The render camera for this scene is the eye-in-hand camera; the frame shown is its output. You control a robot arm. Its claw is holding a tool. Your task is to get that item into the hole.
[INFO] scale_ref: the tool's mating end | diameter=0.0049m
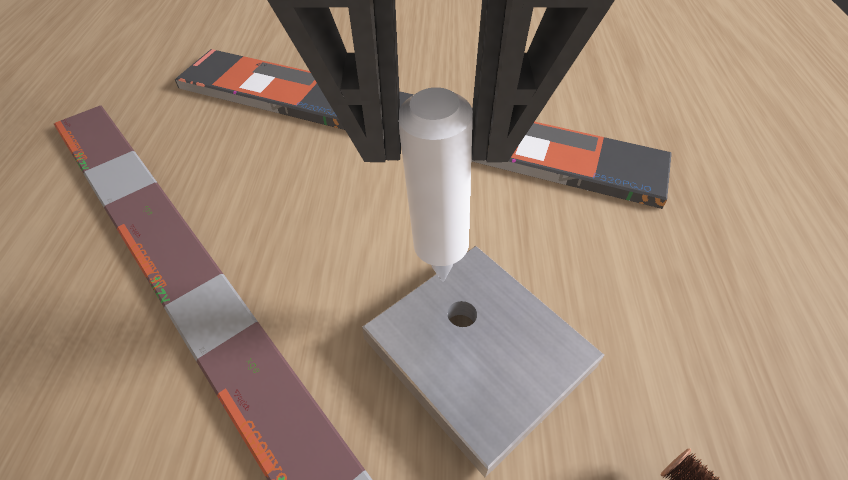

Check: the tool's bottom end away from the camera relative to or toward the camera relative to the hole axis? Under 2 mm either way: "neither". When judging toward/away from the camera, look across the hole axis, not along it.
away
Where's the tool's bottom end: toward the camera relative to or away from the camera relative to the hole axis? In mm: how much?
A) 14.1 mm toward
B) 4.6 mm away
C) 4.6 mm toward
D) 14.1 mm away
B
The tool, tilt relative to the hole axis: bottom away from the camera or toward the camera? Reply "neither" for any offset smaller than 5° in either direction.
neither
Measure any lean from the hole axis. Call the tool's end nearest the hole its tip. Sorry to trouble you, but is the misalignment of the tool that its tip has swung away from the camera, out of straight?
Yes
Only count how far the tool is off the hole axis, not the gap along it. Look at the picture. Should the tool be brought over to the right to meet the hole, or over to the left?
right
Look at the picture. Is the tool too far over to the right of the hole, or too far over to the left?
left
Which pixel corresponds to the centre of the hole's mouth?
(462, 313)
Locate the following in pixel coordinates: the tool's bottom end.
(442, 280)
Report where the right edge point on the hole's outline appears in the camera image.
(477, 315)
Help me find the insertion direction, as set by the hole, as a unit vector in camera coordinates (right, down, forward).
[0.00, 0.63, 0.78]
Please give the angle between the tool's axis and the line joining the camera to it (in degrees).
31°
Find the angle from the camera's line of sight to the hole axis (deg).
31°
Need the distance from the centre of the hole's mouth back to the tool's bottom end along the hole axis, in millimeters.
6.4 mm
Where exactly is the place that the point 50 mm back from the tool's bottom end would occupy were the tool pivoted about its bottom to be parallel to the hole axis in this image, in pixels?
(452, 95)
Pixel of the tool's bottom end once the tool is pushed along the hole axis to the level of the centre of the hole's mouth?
(442, 295)
